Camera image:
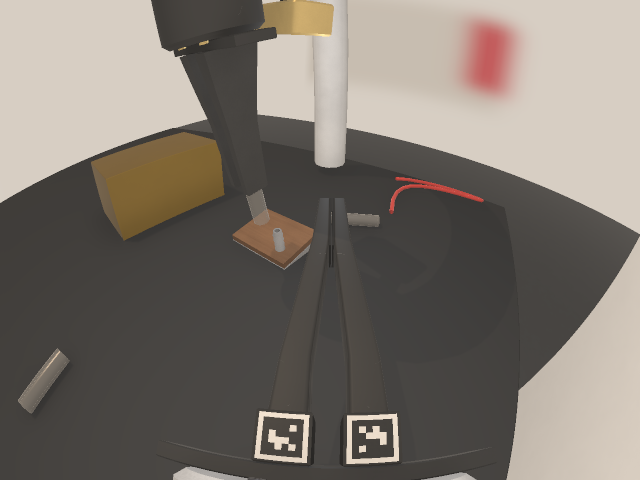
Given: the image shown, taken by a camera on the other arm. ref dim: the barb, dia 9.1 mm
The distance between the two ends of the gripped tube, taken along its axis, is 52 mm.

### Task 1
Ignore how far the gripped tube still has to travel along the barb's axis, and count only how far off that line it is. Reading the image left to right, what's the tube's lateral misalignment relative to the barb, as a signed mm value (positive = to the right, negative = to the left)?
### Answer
-10.9 mm
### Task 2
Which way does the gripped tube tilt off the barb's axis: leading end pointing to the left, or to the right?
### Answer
right
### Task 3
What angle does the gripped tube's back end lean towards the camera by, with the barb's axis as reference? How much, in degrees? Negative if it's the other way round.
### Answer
1.8
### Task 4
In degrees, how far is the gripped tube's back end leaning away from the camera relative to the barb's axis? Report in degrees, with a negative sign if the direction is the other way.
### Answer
-1.8
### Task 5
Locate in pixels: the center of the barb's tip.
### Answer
[277, 230]
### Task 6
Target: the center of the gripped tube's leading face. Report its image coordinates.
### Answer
[261, 220]
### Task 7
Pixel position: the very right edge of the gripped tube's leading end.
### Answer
[269, 218]
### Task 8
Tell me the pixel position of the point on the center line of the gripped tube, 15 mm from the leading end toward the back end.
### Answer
[257, 205]
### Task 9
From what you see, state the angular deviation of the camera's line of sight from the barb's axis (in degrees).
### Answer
50.3
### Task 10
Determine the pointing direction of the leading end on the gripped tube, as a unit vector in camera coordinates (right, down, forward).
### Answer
[0.08, 0.70, 0.71]
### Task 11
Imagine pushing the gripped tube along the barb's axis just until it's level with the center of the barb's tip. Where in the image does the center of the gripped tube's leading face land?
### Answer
[264, 231]
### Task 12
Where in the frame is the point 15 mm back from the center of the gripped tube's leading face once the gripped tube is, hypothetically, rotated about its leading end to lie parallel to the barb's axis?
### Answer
[258, 205]
